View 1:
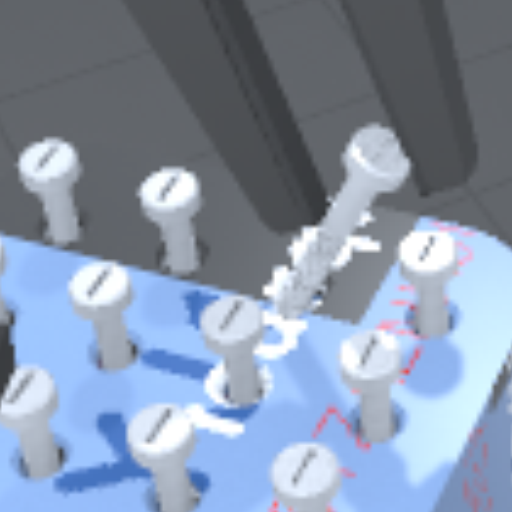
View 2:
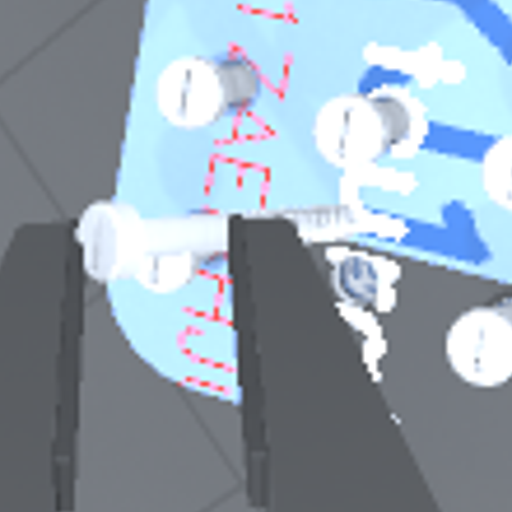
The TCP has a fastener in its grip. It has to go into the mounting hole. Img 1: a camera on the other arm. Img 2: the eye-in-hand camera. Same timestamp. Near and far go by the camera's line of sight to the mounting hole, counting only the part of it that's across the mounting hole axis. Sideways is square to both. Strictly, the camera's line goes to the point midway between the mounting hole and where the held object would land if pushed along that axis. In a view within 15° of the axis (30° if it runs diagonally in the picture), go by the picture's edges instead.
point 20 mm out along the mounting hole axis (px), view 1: [283, 130]
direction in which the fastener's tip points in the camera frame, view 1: [-0.43, 0.60, 0.68]

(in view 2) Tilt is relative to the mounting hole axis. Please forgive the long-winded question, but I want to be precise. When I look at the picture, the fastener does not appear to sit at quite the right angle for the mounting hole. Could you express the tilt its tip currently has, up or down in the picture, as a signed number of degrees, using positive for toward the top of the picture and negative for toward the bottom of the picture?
-15°

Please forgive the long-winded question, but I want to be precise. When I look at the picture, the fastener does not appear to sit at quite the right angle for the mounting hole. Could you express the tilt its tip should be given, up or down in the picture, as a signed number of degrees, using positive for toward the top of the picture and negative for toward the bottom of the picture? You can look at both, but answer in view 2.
+15°
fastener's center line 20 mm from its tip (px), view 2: [151, 237]
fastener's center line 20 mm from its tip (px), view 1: [363, 184]
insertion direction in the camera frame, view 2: [0.39, -0.07, 0.92]
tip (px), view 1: [287, 308]
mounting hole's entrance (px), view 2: [352, 282]
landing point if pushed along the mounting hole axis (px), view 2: [354, 217]

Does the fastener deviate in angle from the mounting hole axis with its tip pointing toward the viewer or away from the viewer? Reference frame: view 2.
toward

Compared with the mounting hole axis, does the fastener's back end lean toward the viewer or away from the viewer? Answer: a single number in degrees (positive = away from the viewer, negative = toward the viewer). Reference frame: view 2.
23
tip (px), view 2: [345, 221]
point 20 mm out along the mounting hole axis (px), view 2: [264, 330]
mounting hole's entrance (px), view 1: [305, 285]
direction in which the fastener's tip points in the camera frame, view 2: [0.76, -0.01, 0.64]

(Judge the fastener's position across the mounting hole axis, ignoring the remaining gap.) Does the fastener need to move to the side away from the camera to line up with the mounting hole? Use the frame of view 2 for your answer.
Yes

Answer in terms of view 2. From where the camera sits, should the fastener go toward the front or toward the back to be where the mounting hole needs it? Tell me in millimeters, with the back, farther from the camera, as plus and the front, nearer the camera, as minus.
+2.7 mm
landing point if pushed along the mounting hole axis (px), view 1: [290, 324]

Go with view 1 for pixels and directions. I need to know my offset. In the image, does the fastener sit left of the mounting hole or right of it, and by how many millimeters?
Left of it, 2.0 mm

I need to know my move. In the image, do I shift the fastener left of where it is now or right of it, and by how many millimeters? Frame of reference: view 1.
Right of it, 2.0 mm
